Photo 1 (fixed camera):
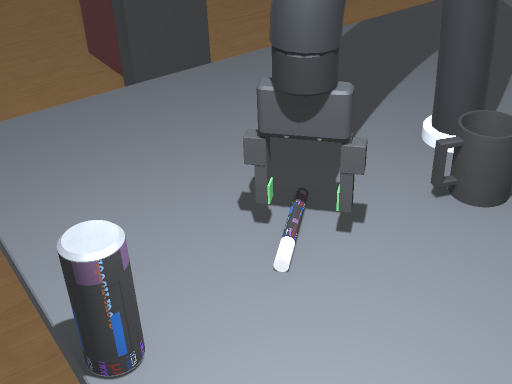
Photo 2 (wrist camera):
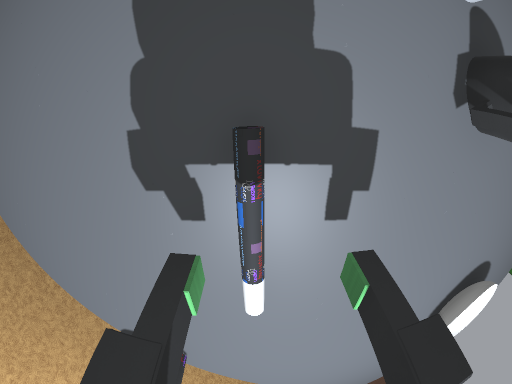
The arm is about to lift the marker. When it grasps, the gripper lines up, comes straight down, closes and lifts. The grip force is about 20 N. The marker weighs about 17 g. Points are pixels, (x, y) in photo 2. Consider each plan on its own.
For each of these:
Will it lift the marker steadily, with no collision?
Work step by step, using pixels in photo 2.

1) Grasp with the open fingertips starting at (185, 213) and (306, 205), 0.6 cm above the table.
Way in: clear.
The fingers overlap it by 1.0 cm from their tips.
Width at the pads: 1.5 cm
Once gripped, the pads press on it head-on.
Weight: about 17 g
Center of mass: (251, 244), 2.3 cm horizontally from the middle of where it's gripped
The pads can hold that.
Answer: Yes

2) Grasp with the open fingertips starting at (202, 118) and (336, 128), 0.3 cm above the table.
Way in: clear.
The fingers overlap it by 1.3 cm from their tips.
Width at the pads: 1.5 cm
Once gripped, the pads press on it head-on.
Weight: about 17 g
Center of mass: (251, 244), 6.9 cm horizontally from the middle of where it's gripped
The pads can hold that.
Answer: Yes

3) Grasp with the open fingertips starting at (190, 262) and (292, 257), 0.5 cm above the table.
Way in: clear.
The fingers overlap it by 1.1 cm from their tips.
Width at the pads: 1.7 cm
Once gripped, the pads press on it head-on.
Weight: about 17 g
Center of mass: (251, 244), 1.7 cm horizontally from the middle of where it's gripped
The pads can hold that.
Answer: Yes

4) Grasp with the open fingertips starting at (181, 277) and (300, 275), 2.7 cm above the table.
Way in: clear.
Between the pads: nothing. They close 1.0 cm short of it.
Answer: No

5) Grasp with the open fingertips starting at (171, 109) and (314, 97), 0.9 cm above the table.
Way in: clear.
Between the pads: nothing. They close 0.5 cm to the side of it.
Answer: No
